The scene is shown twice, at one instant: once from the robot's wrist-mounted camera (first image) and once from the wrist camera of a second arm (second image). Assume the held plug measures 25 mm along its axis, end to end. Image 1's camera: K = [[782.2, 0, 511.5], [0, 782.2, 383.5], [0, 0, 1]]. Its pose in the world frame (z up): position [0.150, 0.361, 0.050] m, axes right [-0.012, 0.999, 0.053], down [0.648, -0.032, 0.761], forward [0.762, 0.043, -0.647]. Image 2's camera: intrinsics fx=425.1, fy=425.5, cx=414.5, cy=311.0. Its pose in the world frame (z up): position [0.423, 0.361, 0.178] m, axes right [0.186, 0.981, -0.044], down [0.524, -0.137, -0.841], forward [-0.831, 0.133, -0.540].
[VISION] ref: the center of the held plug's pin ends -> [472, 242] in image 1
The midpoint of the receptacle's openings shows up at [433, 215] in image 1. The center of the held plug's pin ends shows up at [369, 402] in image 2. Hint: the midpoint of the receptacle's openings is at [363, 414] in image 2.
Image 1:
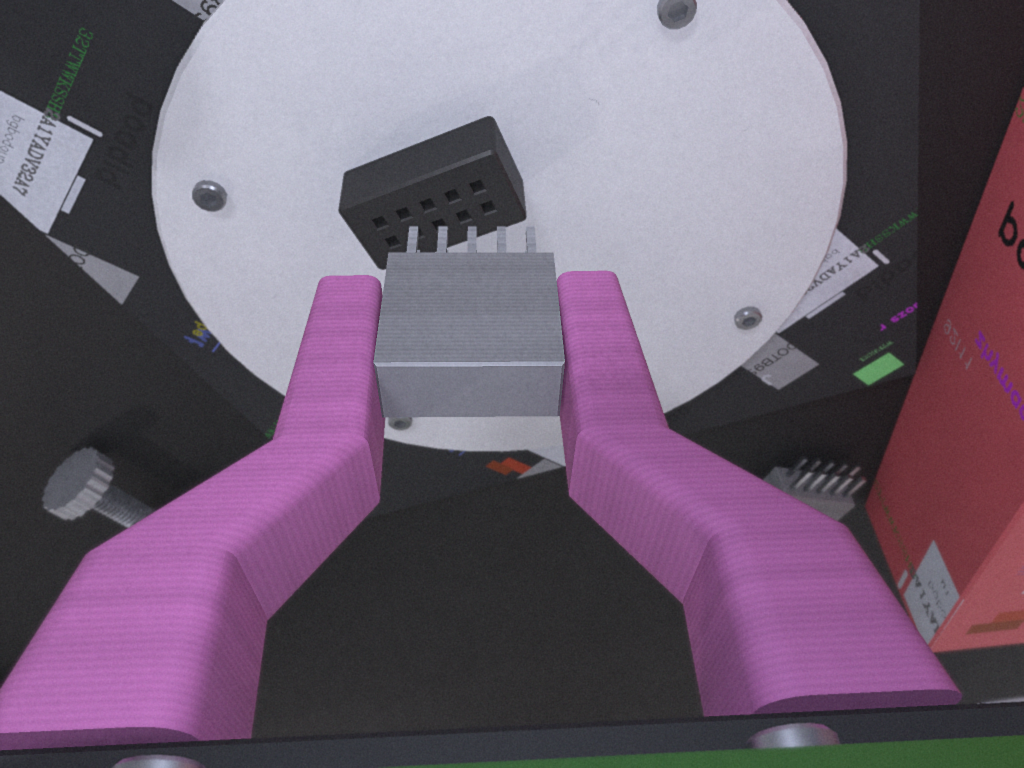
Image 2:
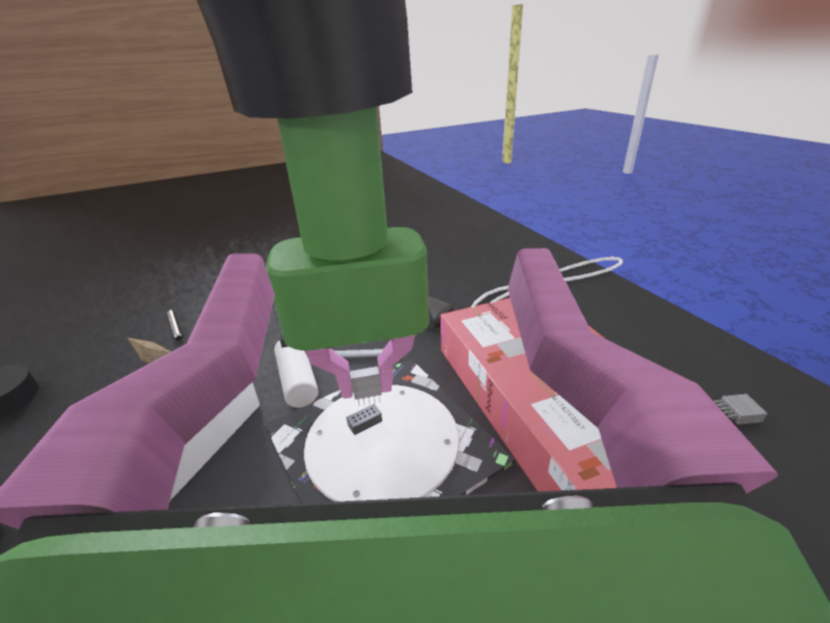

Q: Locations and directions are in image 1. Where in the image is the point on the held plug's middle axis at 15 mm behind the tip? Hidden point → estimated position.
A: [471, 324]

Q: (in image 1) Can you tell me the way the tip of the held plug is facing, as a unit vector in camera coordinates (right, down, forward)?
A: [-0.03, -0.72, 0.69]

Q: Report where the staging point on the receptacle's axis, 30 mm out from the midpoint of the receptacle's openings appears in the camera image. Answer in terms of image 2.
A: [358, 381]

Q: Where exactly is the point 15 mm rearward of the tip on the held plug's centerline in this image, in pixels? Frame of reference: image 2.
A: [366, 384]

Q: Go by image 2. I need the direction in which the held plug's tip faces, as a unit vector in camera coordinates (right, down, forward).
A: [0.08, 0.87, 0.49]

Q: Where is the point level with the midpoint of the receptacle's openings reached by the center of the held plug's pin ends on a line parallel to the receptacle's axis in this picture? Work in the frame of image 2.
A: [370, 411]

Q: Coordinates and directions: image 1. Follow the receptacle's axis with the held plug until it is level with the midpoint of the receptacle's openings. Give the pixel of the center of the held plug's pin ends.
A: [471, 201]

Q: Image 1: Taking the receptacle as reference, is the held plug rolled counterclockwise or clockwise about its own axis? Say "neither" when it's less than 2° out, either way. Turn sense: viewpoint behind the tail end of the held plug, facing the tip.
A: Clockwise

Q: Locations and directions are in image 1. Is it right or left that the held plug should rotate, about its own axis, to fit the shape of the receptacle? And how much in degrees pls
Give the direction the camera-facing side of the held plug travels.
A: 23° left

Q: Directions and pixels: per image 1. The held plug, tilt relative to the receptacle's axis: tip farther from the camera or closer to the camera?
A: Farther

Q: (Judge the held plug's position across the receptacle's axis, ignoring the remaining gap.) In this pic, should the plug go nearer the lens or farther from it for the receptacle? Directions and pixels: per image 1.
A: Farther

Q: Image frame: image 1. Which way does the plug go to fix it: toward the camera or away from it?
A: Away from the camera, 2.4 mm.

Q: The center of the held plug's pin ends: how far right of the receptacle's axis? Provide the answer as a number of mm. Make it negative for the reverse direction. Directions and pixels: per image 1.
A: 4.9

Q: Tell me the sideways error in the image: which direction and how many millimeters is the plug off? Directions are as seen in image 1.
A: Right, 4.9 mm

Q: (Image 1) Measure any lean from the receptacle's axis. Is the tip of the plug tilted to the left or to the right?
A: The tip is tilted to the right.

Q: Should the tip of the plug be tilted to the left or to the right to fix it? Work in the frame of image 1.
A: The tip should be tilted to the left.
